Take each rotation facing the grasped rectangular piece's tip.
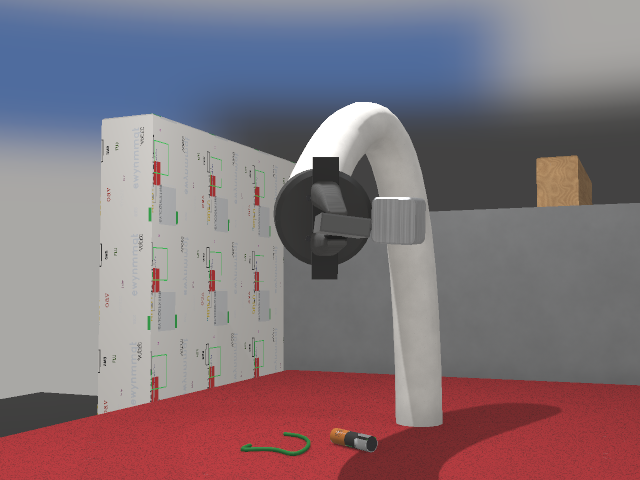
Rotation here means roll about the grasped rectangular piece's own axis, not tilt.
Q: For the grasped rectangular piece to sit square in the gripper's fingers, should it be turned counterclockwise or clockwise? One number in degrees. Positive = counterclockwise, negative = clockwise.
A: 7
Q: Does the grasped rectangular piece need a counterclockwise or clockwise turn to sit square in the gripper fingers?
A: Counterclockwise
